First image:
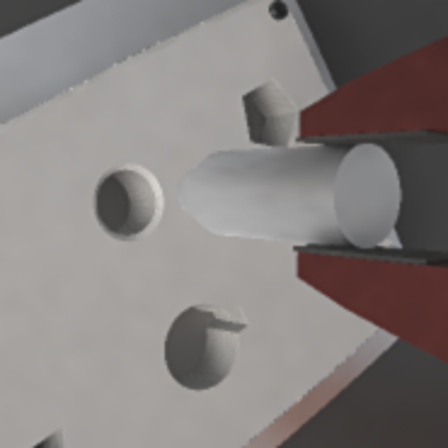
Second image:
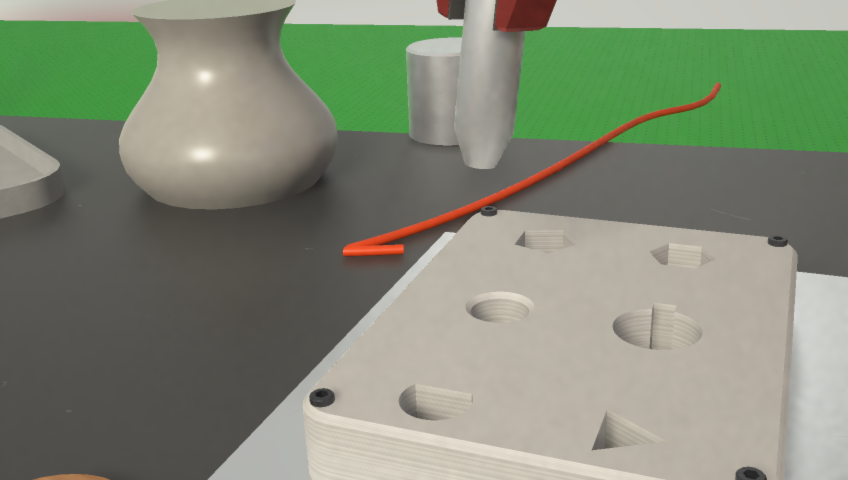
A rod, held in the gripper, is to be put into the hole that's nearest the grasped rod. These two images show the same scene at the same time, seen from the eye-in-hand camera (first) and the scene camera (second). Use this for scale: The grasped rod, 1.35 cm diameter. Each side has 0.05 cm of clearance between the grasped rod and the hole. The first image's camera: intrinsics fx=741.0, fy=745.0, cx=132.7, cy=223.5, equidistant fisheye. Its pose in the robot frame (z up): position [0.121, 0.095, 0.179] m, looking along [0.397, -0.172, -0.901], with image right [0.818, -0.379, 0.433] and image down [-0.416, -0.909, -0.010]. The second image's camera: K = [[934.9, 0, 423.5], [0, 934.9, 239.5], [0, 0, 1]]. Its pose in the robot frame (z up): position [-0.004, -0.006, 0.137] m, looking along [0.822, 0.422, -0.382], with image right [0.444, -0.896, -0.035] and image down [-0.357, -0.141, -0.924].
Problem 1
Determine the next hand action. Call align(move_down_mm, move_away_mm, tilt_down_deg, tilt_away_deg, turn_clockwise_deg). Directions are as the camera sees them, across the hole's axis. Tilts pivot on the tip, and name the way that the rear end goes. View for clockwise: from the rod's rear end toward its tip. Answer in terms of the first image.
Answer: align(0.8, 5.6, -4, -5, 0)
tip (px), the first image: (194, 192)
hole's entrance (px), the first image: (129, 202)
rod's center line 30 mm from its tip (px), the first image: (323, 194)
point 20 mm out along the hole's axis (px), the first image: (173, 198)
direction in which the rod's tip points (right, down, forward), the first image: [-0.52, -0.04, 0.85]
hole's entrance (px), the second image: (499, 306)
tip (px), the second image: (480, 164)
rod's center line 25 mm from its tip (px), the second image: (491, 53)
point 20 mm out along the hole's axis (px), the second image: (499, 230)
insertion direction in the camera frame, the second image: [0.04, 0.92, 0.38]
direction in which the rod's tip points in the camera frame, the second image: [-0.08, 0.93, 0.36]
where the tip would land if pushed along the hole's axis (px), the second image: (482, 313)
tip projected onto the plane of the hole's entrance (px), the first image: (105, 201)
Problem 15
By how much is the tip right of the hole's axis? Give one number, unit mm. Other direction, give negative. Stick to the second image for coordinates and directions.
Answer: -4
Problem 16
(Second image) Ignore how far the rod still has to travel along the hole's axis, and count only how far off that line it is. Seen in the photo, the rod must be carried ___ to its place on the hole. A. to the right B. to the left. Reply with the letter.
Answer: A
